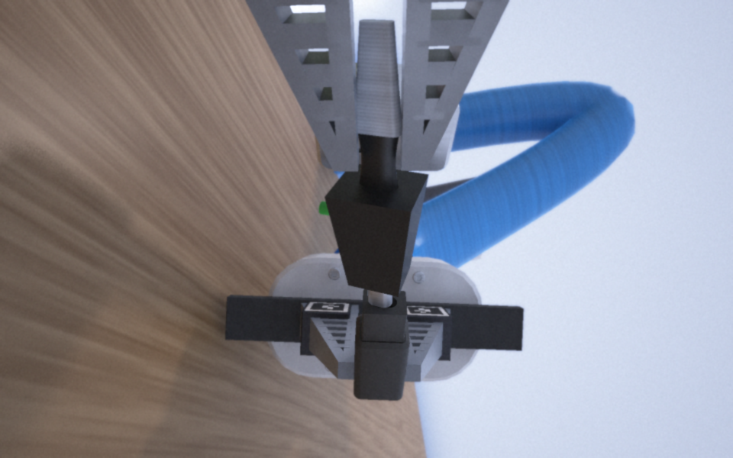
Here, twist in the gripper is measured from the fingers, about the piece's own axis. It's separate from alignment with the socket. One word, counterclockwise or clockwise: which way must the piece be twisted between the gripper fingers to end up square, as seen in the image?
counterclockwise
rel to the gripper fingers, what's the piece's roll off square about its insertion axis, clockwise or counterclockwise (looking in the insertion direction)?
clockwise
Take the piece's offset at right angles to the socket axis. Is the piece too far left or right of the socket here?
left
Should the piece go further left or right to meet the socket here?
right
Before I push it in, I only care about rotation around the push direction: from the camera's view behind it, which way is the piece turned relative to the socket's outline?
Clockwise
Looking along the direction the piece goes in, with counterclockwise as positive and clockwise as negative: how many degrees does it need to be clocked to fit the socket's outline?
18°
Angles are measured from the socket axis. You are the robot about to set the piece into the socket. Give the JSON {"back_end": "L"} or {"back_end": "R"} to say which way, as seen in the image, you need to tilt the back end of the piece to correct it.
{"back_end": "R"}
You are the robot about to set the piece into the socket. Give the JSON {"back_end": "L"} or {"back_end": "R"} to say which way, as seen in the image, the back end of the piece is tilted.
{"back_end": "L"}
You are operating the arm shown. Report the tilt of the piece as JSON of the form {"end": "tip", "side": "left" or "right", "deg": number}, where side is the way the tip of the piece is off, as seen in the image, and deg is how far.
{"end": "tip", "side": "right", "deg": 3}
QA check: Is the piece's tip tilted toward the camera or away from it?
The tip is tilted 3° away from the camera.
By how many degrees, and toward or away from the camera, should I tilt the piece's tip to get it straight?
3 degrees, toward the camera.
